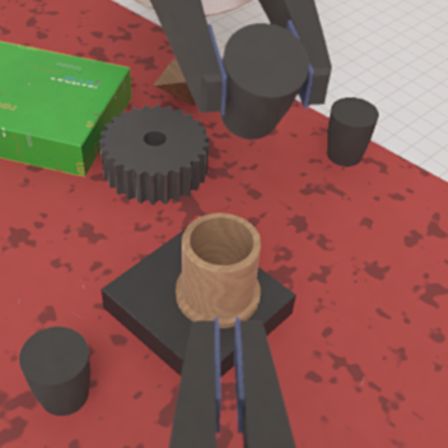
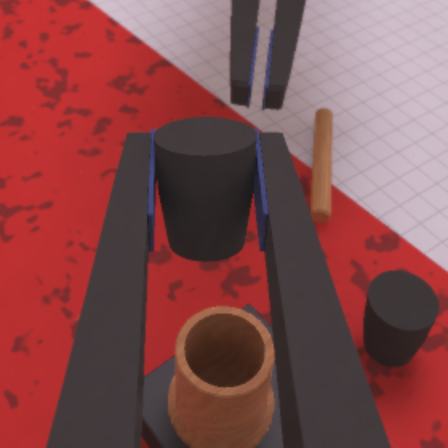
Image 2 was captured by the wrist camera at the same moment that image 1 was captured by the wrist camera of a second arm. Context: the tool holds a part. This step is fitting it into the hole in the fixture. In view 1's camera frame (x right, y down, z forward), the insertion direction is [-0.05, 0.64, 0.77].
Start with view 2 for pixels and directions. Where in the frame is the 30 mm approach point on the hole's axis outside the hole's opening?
[230, 275]

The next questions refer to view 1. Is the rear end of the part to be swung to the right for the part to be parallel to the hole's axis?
no

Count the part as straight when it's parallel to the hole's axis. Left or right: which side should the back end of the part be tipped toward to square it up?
Left

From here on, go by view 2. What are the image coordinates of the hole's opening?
[224, 348]

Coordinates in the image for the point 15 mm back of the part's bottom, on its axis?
[205, 174]

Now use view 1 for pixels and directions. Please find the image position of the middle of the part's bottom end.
[249, 113]

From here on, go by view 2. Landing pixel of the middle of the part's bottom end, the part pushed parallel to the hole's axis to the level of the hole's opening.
[202, 361]

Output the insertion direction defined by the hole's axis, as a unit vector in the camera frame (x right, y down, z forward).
[-0.02, 0.79, 0.62]

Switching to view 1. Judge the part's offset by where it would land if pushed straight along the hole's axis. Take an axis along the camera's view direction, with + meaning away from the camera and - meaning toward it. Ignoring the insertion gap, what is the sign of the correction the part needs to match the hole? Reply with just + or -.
-

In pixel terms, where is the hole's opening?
[221, 240]

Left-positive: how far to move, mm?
5 mm

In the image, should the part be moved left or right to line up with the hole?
Left

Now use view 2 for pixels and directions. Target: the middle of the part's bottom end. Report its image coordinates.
[206, 241]

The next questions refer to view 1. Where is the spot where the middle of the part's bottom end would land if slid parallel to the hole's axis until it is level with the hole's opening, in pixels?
[237, 231]

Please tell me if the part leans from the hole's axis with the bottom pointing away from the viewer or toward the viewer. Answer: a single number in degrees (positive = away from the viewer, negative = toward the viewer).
20

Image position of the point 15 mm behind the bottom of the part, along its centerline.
[259, 80]
